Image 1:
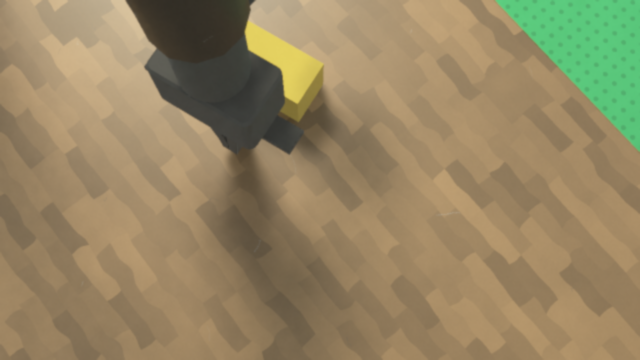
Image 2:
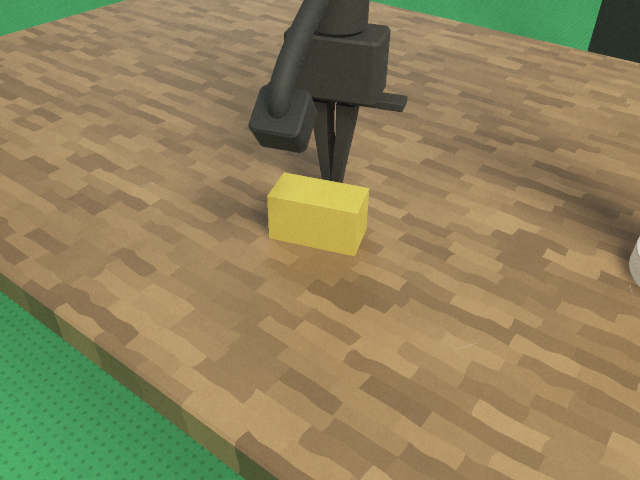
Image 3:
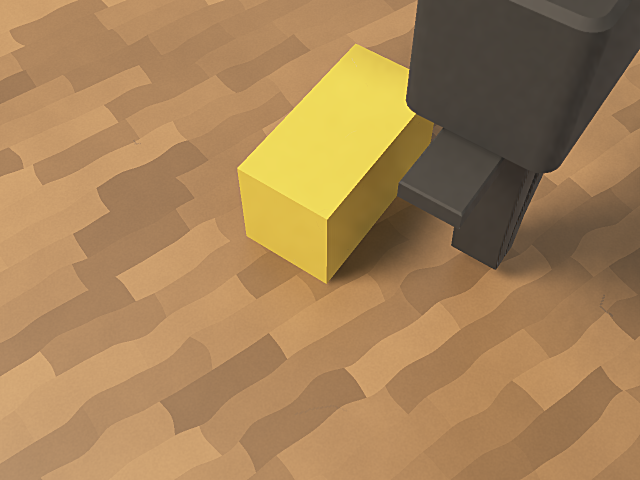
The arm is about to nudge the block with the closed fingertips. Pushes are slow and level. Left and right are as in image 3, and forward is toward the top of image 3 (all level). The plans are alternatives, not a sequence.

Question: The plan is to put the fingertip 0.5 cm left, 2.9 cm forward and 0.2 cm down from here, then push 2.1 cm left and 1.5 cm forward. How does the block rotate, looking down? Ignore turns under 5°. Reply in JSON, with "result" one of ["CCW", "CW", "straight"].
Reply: {"result": "CCW"}

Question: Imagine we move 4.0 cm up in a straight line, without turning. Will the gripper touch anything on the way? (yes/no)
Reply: no
